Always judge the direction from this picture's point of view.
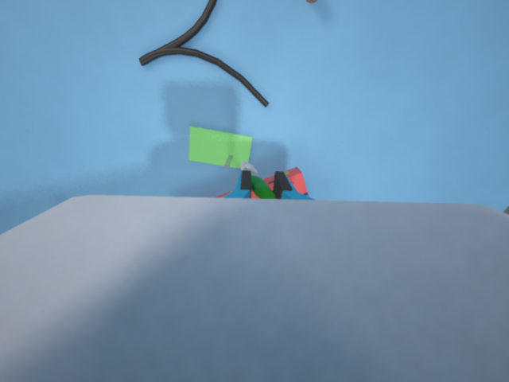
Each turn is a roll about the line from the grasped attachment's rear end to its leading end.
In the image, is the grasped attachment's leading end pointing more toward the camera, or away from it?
away
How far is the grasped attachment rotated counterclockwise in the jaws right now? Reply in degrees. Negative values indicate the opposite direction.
-28
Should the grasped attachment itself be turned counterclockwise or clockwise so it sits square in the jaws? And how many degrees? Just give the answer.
counterclockwise, 28°
